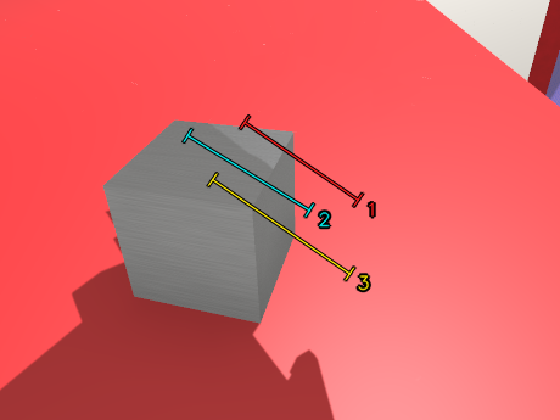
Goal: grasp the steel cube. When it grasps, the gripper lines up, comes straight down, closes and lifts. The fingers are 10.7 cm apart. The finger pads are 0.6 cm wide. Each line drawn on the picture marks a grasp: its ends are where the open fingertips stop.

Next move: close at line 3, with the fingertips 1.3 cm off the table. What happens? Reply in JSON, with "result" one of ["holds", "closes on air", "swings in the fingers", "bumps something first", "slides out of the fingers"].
{"result": "slides out of the fingers"}
